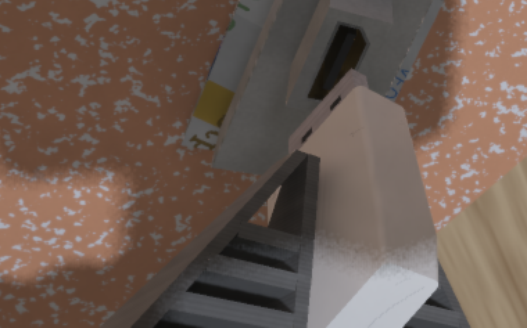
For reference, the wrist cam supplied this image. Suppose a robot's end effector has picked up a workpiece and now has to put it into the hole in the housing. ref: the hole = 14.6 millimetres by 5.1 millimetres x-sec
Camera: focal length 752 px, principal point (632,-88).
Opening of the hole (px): (339,65)
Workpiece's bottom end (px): (332,108)
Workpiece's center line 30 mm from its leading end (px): (350,256)
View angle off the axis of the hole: 35 degrees
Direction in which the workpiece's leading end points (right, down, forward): [-0.41, -0.35, 0.84]
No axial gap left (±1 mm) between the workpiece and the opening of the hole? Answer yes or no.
No
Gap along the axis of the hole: 1.0 cm
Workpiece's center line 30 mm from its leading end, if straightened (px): (323,274)
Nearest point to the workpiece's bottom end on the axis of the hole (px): (337,104)
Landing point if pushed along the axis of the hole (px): (334,69)
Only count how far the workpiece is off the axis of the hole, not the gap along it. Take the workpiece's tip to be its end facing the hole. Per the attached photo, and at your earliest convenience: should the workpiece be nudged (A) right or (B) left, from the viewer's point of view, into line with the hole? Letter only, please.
A
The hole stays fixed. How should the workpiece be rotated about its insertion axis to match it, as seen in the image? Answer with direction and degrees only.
counterclockwise 18 degrees
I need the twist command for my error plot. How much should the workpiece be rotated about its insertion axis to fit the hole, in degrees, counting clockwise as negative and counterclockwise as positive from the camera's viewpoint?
18°
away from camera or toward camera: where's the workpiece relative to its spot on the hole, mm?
away from camera, 1 mm
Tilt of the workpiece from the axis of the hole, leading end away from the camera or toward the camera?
Away
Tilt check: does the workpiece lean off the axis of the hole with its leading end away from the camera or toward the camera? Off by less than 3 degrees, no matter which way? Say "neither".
Away
